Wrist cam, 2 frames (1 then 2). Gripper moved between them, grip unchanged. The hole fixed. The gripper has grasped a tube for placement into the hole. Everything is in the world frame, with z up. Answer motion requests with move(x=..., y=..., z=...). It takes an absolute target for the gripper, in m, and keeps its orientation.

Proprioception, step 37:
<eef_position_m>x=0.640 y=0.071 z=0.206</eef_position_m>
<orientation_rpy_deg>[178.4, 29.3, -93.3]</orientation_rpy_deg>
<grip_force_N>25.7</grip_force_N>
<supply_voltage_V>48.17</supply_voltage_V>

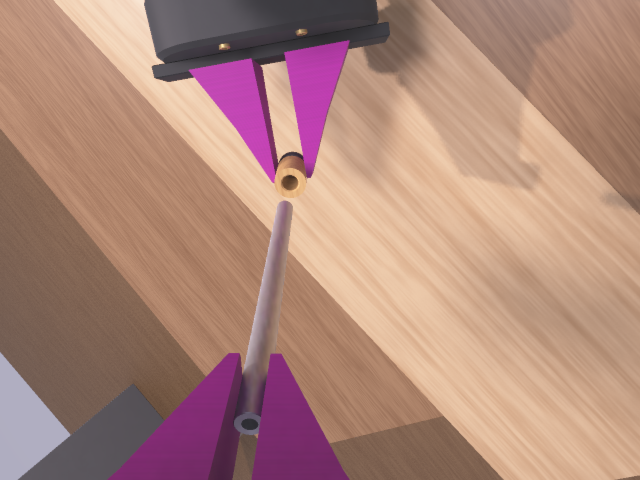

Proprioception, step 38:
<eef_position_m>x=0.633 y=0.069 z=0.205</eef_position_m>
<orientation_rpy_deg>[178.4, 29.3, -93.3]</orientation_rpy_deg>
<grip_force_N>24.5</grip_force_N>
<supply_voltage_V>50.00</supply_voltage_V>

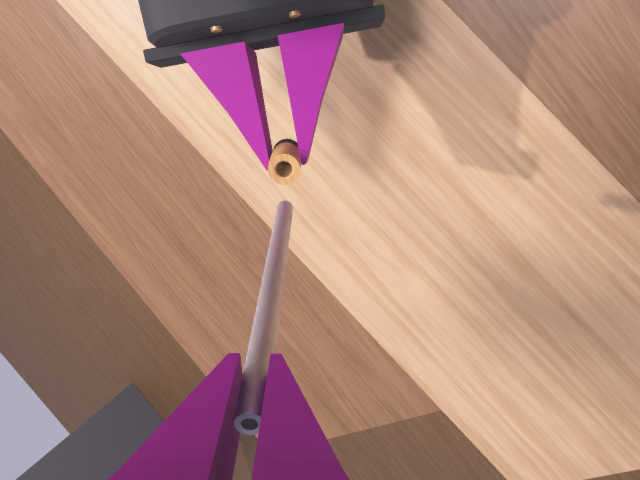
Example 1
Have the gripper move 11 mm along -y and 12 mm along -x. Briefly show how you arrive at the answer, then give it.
Now at x=0.633 y=0.069 z=0.205
Move by x=-0.012 y=-0.011 z=0.000
x: 0.633 - 0.012 = 0.621
y: 0.069 - 0.011 = 0.058
z: 0.205 + 0.000 = 0.205
Final answer: move(x=0.621, y=0.058, z=0.205)
